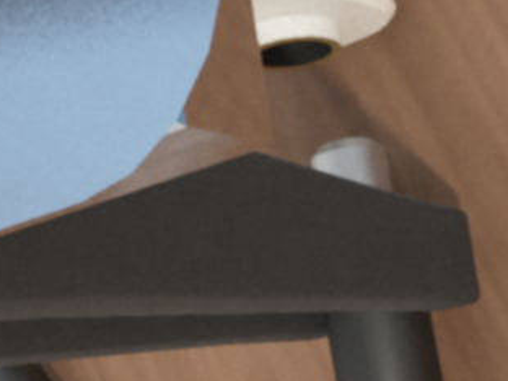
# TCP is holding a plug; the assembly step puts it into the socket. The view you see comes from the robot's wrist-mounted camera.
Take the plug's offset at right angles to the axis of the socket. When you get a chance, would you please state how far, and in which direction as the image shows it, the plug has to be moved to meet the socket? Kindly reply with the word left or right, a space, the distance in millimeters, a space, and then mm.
left 5.0 mm
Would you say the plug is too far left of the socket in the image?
No
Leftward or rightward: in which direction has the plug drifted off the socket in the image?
Rightward
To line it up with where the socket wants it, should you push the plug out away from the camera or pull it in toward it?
Push out
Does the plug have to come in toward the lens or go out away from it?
out
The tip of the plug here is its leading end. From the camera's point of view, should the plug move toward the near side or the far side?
Toward the far side.
